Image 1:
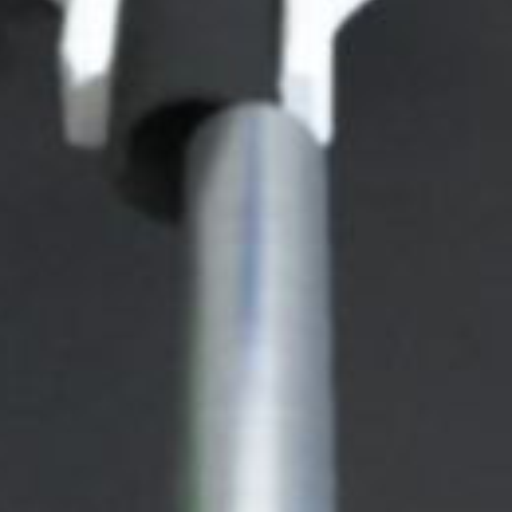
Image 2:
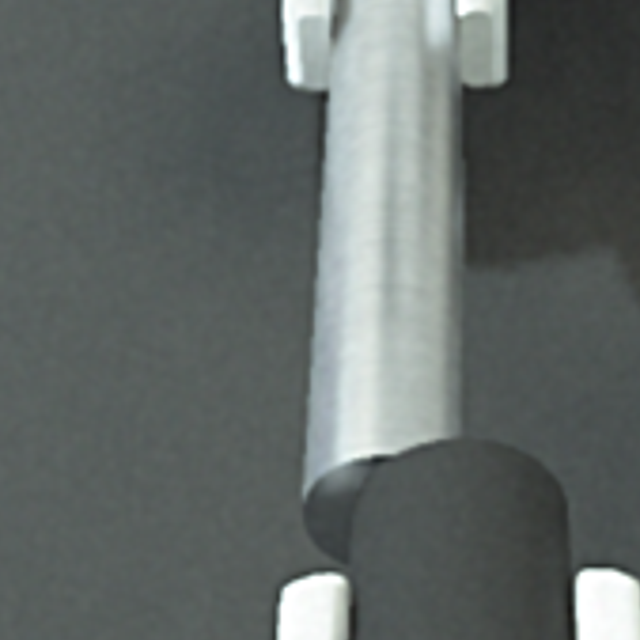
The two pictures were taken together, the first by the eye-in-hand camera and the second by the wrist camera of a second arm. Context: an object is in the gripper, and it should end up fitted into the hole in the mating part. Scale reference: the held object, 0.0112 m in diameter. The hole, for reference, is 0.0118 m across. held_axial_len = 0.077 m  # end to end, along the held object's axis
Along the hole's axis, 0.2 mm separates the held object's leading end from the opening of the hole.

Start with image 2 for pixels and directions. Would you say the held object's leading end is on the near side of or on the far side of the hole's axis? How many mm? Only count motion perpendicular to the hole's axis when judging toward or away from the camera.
0.4 mm to the far side
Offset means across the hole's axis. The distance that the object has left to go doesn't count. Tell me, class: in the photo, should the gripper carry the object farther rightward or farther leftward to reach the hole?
It should carry it farther rightward.
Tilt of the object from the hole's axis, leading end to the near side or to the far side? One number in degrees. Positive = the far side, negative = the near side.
0
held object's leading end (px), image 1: (256, 161)
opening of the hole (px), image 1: (194, 159)
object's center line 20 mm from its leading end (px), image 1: (254, 320)
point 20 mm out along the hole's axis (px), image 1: (186, 317)
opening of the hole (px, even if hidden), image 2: (460, 512)
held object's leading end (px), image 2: (385, 514)
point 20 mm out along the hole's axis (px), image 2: (457, 318)
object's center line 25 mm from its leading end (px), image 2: (391, 277)
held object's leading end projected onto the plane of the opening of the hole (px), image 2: (385, 516)
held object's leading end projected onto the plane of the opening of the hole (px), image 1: (256, 160)
